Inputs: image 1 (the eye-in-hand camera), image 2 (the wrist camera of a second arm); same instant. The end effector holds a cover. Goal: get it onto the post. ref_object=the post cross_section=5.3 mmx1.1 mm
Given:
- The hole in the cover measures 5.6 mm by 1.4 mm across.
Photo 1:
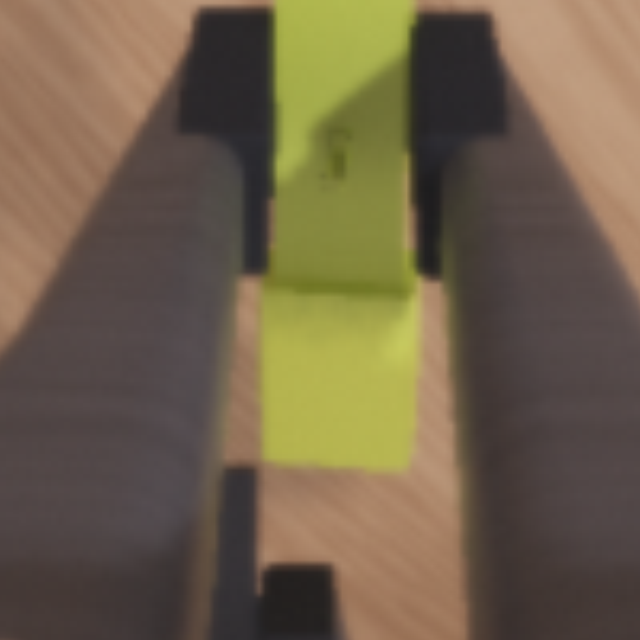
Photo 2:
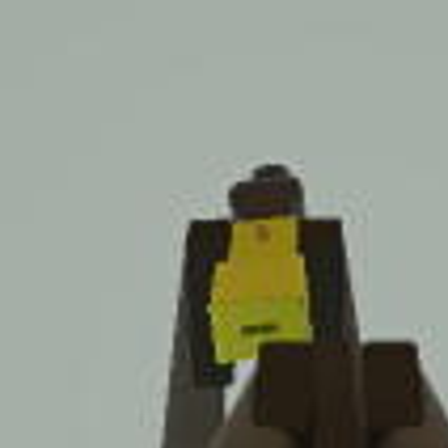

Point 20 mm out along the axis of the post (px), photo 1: (224, 277)
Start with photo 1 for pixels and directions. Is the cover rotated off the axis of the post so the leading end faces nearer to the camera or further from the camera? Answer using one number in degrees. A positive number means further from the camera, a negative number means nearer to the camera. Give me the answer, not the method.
0
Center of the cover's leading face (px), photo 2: (260, 329)
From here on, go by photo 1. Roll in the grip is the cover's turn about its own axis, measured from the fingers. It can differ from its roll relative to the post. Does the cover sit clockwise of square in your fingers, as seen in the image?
Yes
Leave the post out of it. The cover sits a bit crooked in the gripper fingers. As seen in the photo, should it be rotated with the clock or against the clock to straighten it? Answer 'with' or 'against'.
against
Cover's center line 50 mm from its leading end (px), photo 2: (267, 224)
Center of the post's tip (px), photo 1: (229, 468)
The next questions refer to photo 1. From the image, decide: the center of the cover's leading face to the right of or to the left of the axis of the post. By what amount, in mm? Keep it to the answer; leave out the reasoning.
Right, 10.1 mm
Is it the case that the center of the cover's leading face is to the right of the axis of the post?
Yes
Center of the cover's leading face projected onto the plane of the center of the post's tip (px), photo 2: (259, 335)
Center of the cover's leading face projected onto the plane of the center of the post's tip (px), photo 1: (339, 462)
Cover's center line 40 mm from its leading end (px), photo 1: (343, 33)
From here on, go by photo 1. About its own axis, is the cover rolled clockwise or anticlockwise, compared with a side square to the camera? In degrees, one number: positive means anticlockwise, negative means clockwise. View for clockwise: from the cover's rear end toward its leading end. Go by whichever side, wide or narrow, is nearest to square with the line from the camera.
-6
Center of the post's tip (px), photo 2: (332, 342)
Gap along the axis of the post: 2.4 mm
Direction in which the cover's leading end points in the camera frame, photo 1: [-0.01, 0.91, 0.40]
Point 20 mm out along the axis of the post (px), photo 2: (329, 293)
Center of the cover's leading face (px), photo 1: (340, 440)
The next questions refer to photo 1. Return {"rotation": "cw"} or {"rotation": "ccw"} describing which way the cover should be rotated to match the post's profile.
{"rotation": "ccw"}
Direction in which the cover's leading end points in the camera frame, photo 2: [0.03, 0.42, -0.91]
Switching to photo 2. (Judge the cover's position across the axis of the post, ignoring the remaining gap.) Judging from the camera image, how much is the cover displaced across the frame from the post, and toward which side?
10.1 mm toward the left
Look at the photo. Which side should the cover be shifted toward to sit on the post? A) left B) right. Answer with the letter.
B
